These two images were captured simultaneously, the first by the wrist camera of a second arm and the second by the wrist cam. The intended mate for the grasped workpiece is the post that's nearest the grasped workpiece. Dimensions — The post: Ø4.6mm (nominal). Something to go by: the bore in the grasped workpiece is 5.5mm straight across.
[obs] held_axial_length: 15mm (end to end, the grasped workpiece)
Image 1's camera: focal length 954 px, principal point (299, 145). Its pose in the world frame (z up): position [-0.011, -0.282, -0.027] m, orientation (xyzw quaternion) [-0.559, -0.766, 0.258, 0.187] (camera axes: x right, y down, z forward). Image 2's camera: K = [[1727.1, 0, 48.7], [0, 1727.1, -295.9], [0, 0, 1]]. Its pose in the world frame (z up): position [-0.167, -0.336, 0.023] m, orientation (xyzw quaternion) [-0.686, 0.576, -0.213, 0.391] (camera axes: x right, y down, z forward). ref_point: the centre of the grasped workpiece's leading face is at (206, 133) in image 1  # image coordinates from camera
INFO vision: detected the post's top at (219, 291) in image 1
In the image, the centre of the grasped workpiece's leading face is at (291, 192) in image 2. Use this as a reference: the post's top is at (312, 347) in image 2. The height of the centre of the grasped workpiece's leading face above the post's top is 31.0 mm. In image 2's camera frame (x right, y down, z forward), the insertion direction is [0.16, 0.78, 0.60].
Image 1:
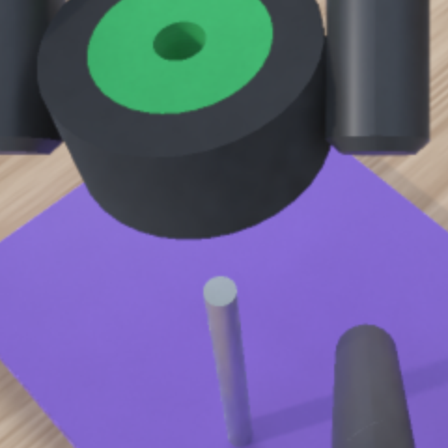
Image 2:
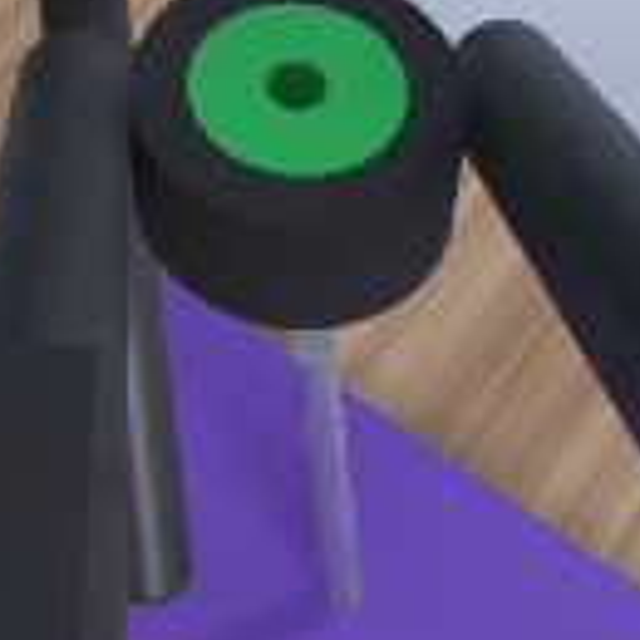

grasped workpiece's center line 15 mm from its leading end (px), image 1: (180, 42)
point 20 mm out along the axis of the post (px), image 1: (208, 211)
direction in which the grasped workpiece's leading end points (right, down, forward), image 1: [0.10, 0.61, 0.79]
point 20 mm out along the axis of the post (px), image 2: (298, 232)
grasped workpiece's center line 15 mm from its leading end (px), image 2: (296, 86)
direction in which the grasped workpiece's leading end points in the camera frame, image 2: [0.06, 0.79, 0.61]
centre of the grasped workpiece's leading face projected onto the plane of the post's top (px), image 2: (314, 376)
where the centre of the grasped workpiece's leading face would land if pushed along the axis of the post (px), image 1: (224, 270)

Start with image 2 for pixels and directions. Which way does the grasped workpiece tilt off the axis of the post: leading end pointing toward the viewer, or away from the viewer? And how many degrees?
0°

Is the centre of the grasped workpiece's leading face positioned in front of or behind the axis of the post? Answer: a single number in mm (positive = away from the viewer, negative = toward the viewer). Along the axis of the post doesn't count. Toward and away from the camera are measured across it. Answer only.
-3.3

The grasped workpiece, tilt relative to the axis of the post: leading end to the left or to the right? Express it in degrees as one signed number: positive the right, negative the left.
-6

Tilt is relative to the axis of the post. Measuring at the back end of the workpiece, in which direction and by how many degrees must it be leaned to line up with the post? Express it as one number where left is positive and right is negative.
+6°
